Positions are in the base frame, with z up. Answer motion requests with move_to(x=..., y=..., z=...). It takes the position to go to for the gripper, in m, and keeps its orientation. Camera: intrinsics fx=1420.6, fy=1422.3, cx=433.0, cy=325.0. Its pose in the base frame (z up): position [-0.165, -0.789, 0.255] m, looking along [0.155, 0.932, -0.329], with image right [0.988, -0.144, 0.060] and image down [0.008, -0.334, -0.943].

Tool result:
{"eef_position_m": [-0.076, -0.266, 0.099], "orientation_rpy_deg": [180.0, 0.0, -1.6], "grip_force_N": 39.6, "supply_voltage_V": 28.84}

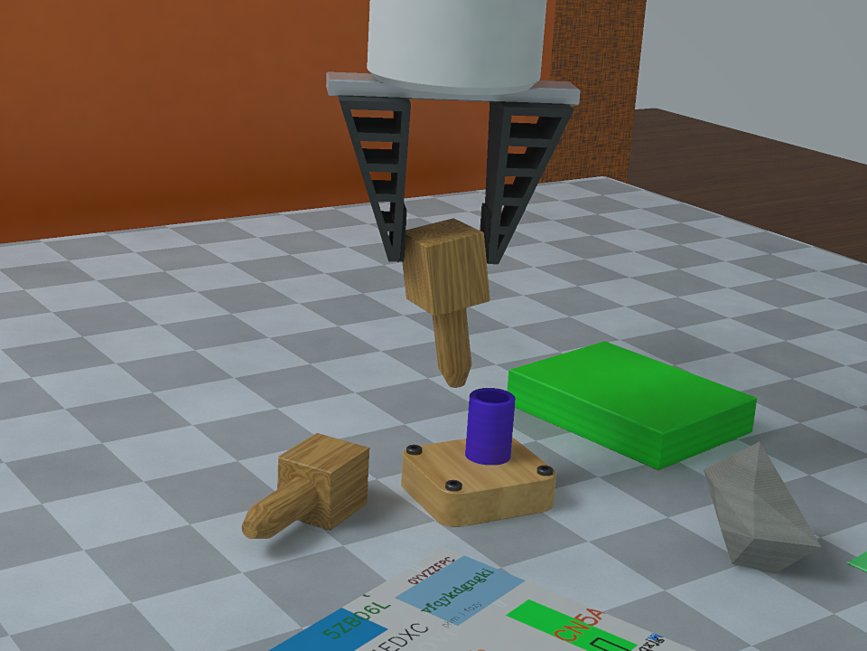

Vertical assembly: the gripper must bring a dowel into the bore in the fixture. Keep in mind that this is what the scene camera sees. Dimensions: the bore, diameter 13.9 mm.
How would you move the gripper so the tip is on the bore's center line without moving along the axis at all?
move_to(x=-0.061, y=-0.267, z=0.099)
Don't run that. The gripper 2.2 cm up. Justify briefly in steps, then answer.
Now at [-0.076, -0.266, 0.099]
Move by [0.000, 0.000, 0.022]
x: -0.076 + 0.000 = -0.076
y: -0.266 + 0.000 = -0.266
z: 0.099 + 0.022 = 0.121
Final answer: move_to(x=-0.076, y=-0.266, z=0.121)
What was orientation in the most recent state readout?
[180.0, 0.0, -1.6]
